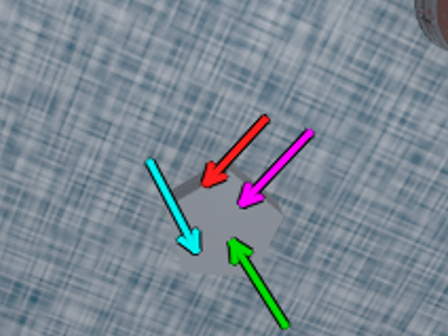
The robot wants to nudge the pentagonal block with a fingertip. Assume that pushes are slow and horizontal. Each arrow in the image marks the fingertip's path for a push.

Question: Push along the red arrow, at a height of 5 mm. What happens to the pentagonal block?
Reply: It slides, and turns counterclockwise by about 25° (seen from above).
